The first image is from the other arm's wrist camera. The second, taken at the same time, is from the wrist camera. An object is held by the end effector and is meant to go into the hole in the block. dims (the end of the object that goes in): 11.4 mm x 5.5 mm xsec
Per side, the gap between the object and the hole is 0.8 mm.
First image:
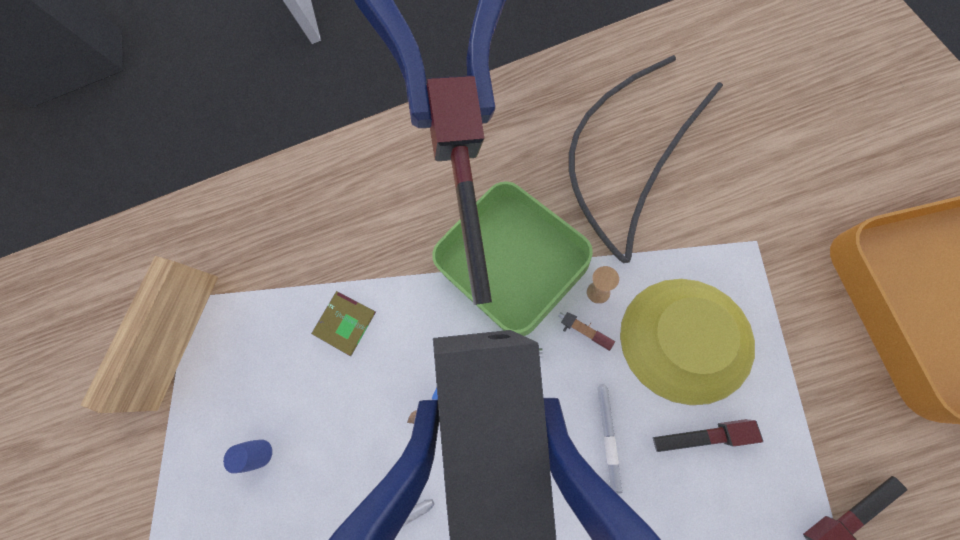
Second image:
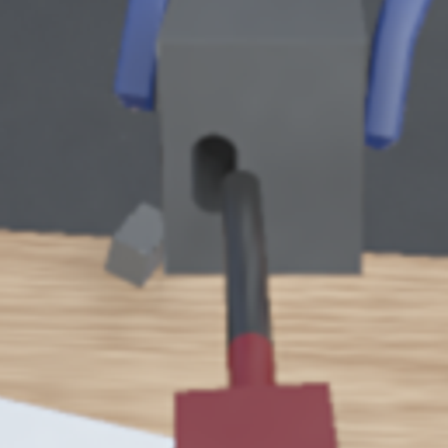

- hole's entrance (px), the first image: [498, 336]
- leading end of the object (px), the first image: [482, 303]
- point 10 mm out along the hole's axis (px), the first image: [496, 307]
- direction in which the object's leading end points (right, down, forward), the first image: [0.15, 0.98, -0.08]
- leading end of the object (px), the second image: [242, 206]
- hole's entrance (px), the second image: [214, 174]
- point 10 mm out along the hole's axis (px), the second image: [210, 203]
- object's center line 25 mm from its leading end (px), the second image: [247, 301]
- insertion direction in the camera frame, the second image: [0.02, -0.32, 0.95]
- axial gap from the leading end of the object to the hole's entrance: 11.6 mm
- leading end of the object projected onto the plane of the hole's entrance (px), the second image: [245, 172]
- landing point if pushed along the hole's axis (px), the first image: [485, 338]
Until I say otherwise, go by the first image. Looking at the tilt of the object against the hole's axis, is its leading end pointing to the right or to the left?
right
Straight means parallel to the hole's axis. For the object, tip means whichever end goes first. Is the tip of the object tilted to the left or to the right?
The tip is tilted to the right.
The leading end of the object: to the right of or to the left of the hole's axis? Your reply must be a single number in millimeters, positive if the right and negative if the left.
-4.5
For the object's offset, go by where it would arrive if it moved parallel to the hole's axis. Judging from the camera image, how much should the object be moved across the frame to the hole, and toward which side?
4.5 mm toward the right
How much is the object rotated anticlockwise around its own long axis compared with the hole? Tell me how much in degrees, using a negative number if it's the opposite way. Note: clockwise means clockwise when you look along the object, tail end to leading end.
2
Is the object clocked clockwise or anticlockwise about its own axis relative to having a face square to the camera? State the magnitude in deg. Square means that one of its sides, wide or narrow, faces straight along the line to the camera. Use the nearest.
anticlockwise, 10°
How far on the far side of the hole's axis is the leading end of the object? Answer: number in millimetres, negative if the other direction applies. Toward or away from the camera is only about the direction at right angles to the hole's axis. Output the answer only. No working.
-1.0
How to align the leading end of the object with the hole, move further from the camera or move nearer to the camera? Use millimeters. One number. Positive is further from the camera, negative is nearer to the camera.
1.0
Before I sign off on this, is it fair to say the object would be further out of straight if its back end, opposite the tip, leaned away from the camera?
Yes
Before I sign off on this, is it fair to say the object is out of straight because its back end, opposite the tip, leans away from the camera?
Yes
